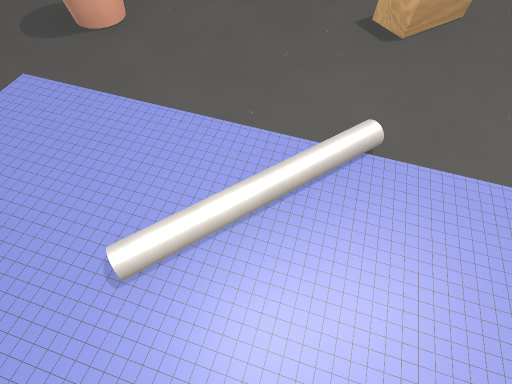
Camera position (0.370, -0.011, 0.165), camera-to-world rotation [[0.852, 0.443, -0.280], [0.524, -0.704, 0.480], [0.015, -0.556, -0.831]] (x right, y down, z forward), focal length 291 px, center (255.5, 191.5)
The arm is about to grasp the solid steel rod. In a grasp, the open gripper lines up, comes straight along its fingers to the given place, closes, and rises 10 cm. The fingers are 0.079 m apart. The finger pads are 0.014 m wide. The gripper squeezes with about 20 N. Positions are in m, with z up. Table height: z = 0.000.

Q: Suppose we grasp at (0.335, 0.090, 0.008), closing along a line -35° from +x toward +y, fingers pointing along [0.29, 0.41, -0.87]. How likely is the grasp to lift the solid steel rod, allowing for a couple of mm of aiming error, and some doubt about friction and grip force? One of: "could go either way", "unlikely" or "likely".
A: likely
